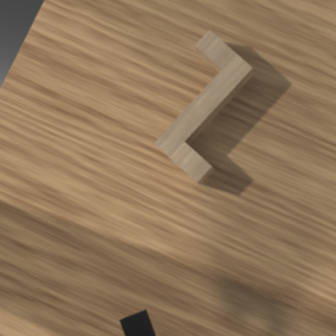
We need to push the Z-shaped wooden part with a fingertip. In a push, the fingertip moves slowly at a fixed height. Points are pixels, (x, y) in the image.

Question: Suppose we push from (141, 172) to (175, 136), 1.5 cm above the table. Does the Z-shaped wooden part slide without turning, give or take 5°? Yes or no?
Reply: Yes
